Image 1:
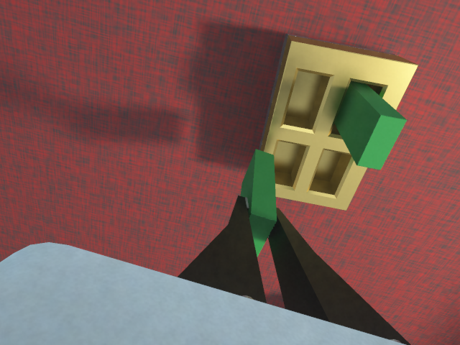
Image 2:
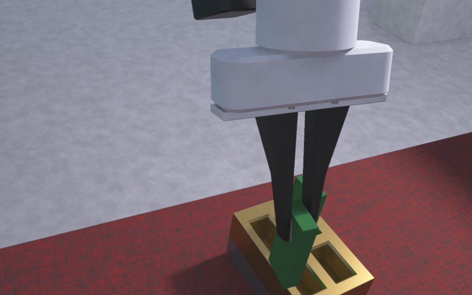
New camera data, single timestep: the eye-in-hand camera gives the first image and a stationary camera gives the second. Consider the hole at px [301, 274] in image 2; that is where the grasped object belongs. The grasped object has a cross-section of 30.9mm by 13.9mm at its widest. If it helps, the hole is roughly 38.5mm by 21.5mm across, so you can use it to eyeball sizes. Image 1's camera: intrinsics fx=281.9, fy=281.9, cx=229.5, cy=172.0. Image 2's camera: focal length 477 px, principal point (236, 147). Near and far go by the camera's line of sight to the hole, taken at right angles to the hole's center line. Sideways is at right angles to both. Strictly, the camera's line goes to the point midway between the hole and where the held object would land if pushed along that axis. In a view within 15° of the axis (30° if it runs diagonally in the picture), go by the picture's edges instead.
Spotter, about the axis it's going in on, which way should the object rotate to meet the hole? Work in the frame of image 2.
Counterclockwise
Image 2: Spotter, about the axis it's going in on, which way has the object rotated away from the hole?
Clockwise
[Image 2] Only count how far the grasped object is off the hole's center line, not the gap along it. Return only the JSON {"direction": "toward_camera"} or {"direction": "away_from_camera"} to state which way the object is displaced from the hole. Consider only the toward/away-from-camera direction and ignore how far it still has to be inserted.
{"direction": "toward_camera"}
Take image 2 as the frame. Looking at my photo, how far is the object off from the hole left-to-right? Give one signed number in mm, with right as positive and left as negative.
-15 mm
